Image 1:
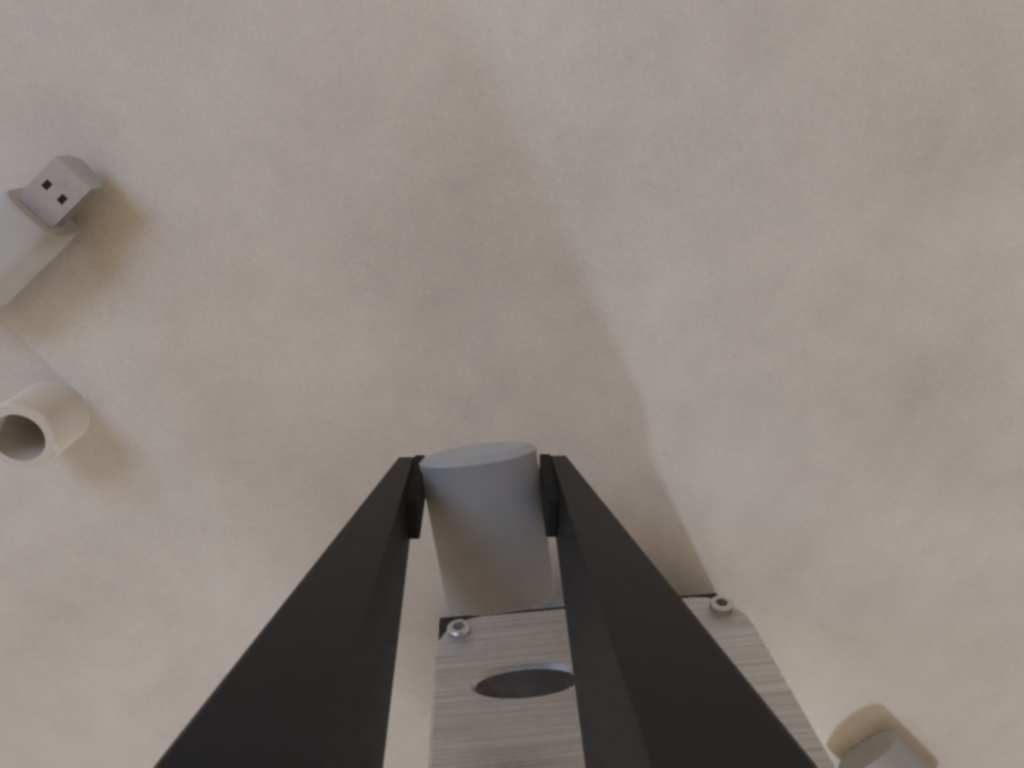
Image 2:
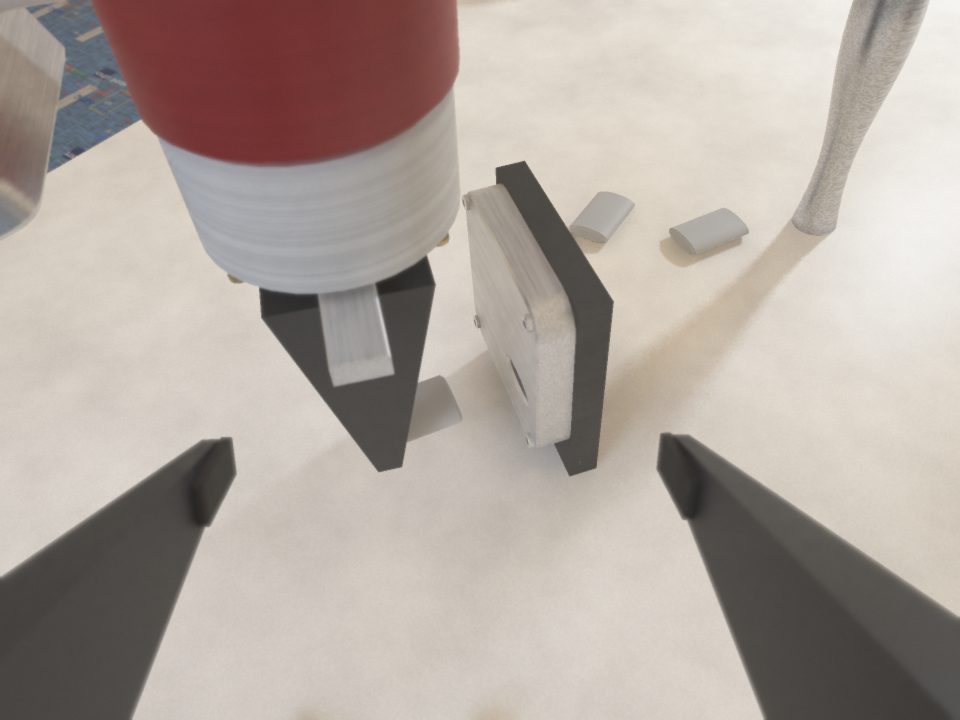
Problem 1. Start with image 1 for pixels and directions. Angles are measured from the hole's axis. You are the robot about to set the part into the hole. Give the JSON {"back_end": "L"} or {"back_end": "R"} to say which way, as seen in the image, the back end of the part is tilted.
{"back_end": "L"}

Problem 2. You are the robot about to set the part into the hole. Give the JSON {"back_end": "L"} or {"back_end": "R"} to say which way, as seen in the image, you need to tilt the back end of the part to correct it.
{"back_end": "R"}

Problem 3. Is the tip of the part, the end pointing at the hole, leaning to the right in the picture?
Yes

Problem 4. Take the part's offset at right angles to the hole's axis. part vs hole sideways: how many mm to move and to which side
3.7 mm, right

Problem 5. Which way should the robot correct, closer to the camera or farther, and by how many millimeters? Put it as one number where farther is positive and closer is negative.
+5.7 mm
